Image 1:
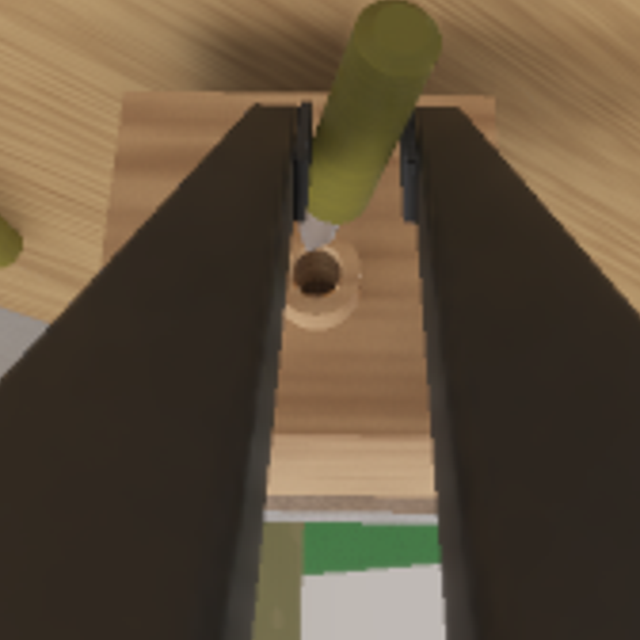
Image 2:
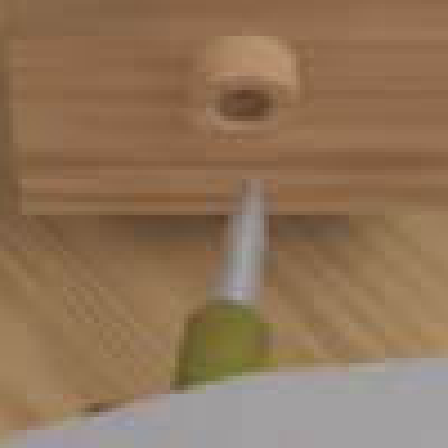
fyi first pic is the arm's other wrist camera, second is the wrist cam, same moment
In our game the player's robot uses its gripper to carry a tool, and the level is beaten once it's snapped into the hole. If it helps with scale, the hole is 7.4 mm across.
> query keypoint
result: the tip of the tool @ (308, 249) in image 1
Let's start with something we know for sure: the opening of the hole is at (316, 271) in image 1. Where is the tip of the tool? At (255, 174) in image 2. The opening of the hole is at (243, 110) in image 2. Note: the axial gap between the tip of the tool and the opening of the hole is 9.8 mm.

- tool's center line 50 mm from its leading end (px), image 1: (376, 88)
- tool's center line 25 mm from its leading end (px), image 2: (223, 354)
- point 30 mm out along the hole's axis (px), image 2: (252, 321)
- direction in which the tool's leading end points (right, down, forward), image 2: [0.18, -0.90, 0.39]
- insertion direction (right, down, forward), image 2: [0.00, -0.91, 0.41]
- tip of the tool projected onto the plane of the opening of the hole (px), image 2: (252, 108)
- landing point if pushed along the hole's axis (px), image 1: (309, 273)
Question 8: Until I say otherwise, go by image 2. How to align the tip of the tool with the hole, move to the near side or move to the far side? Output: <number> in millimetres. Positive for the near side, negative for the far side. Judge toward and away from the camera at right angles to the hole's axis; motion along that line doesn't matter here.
-0.3
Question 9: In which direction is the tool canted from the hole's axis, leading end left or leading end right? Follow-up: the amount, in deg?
right, 11°
